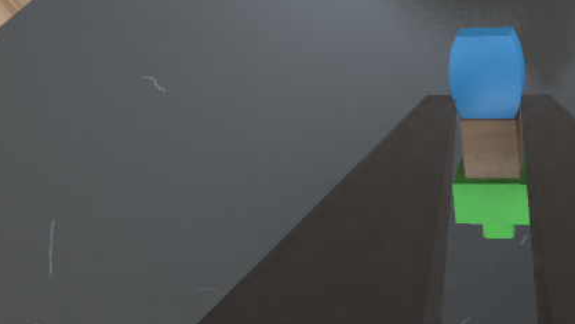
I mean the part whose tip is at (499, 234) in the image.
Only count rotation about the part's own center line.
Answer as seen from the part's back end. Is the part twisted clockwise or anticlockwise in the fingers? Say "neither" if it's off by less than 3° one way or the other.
Clockwise

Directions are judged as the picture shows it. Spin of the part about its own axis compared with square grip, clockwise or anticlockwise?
Clockwise

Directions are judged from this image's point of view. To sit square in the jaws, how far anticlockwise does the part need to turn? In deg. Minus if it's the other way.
8
